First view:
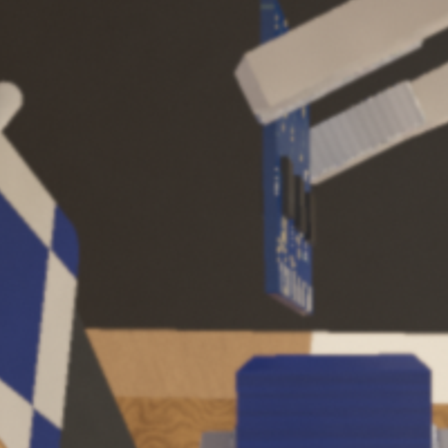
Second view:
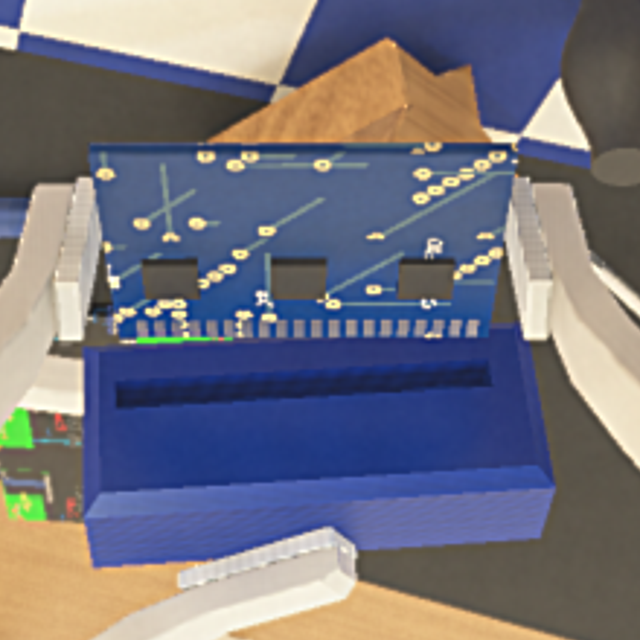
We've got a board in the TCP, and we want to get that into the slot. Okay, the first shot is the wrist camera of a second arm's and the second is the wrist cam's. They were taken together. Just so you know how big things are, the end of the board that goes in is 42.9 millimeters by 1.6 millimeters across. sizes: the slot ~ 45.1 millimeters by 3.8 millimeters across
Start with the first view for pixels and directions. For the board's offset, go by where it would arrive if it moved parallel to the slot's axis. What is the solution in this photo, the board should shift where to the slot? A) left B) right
B

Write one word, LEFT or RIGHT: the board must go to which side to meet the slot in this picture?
RIGHT
